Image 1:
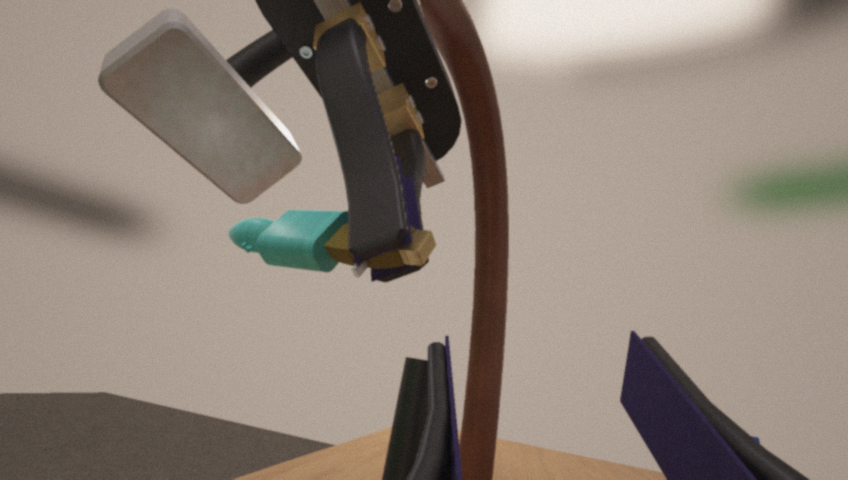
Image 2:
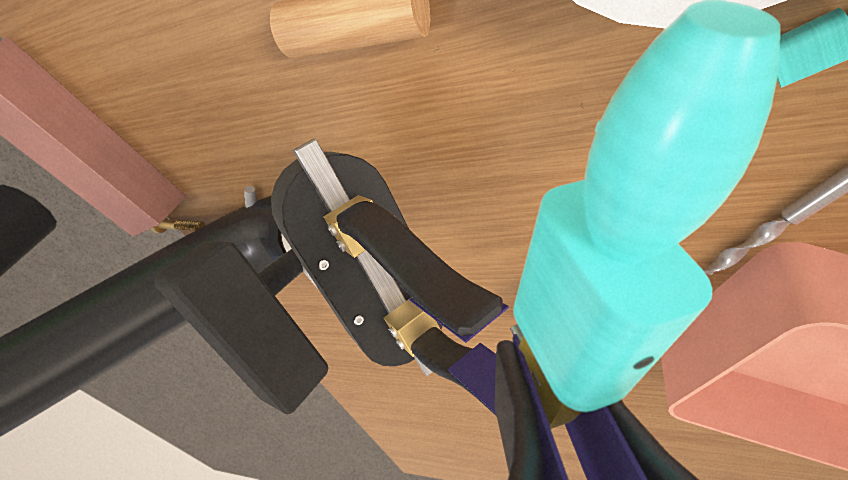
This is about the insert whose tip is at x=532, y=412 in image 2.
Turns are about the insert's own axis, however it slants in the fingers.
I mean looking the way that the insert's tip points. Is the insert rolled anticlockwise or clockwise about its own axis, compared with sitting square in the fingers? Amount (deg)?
17° anticlockwise
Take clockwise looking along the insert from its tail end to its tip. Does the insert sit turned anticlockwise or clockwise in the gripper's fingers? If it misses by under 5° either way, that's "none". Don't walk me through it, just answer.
anticlockwise
